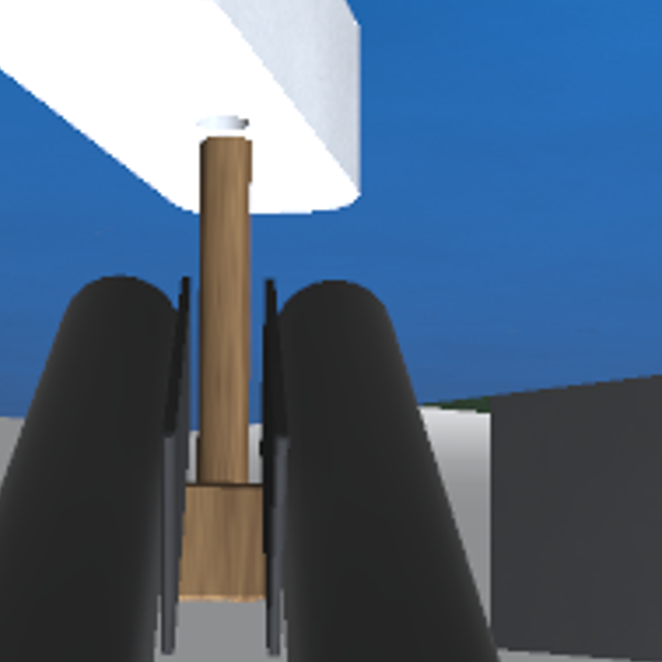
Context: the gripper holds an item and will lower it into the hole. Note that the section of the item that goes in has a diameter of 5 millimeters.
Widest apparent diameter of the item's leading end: 51 px
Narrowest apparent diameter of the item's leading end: 13 px
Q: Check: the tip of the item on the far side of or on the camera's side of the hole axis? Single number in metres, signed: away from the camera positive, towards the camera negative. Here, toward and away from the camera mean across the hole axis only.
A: 0.0004
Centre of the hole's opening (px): [223, 123]
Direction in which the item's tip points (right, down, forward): [0.01, -1.00, 0.08]
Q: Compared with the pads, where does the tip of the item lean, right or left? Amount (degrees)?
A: Left, 0.6°
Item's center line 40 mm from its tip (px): [221, 552]
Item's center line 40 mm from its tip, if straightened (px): [219, 552]
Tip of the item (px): [226, 141]
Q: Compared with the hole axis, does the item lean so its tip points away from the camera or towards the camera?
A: Towards
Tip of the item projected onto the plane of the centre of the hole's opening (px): [226, 124]
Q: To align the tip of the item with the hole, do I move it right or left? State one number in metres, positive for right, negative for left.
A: -0.0003
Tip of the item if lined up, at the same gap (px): [222, 140]
